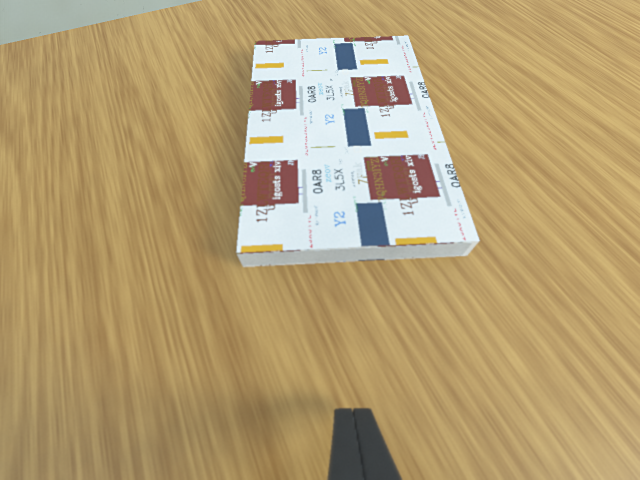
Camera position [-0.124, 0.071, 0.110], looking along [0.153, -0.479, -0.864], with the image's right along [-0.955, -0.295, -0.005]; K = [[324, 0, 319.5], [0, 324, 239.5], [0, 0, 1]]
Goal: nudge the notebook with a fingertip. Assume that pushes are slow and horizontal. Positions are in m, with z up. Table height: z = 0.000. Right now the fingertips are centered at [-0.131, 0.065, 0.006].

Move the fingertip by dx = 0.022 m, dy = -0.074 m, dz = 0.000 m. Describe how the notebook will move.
It slides along with almost no turn.
